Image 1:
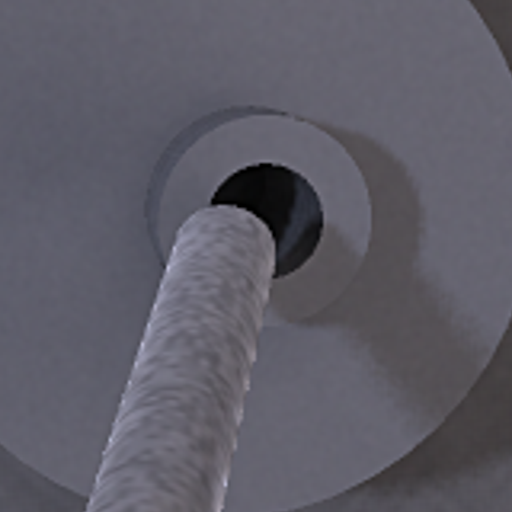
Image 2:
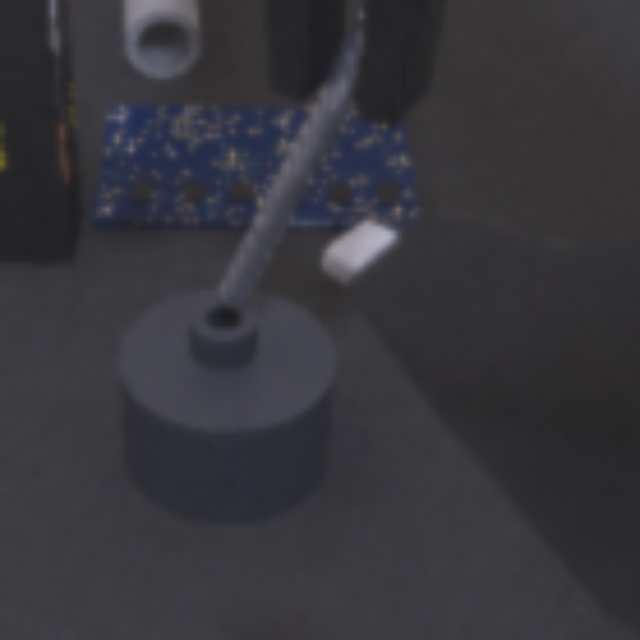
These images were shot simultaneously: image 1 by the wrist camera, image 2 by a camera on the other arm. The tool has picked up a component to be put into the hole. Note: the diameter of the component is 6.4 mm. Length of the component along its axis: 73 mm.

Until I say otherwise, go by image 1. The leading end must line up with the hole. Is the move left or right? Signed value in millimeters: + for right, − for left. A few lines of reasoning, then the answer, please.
Leading end at (226, 248), hole at (264, 221)
Gap along the axis ≈ 8.8 mm
Pushed straight in, it lands at (209, 231)
Its miss has a component of 55.8 px left
Scale that way ≈ 14.68 px/mm
Offset = 55.8 / 14.68 = 3.8 mm
Final answer: +3.8

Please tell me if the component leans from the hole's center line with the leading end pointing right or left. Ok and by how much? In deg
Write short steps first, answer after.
Leading end at (226, 248)
30 mm back along its center line: (160, 488)
If it were straight, that would be at (307, 329)
The difference has a component of 139.0 px left
At about 20.11 px/mm, that's 139.0 / 20.11 = 6.9 mm
Its rear end leans asin(6.9 / 30) = 13° that way, so its leading end points right
Final answer: Right, 13°

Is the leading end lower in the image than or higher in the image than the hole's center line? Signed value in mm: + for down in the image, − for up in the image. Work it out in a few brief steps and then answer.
Leading end at (226, 248), hole at (264, 221)
Gap along the axis ≈ 8.8 mm
Pushed straight in, it lands at (209, 231)
Its miss has a component of 9.0 px down in the image
Scale that way ≈ 14.62 px/mm
Offset = 9.0 / 14.62 = 0.6 mm
Final answer: +0.6

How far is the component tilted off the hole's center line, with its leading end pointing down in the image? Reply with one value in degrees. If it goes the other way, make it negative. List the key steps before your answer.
Leading end at (226, 248)
30 mm back along its center line: (160, 488)
If it were straight, that would be at (307, 329)
The difference has a component of 167.4 px down in the image
At about 19.75 px/mm, that's 167.4 / 19.75 = 8.5 mm
Its rear end leans asin(8.5 / 30) = 16° that way, so its leading end points up in the image
Final answer: -16
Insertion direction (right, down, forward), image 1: [-0.02, -0.15, 0.99]
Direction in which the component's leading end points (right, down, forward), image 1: [0.21, -0.42, 0.88]
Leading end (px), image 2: (232, 295)
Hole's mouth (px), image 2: (223, 318)
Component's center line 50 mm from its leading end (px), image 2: (327, 116)
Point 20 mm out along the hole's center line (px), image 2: (224, 241)
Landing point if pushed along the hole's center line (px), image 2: (232, 328)

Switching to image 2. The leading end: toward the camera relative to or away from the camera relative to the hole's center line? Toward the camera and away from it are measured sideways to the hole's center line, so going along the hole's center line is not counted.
Toward

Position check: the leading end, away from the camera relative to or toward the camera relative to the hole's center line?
Toward
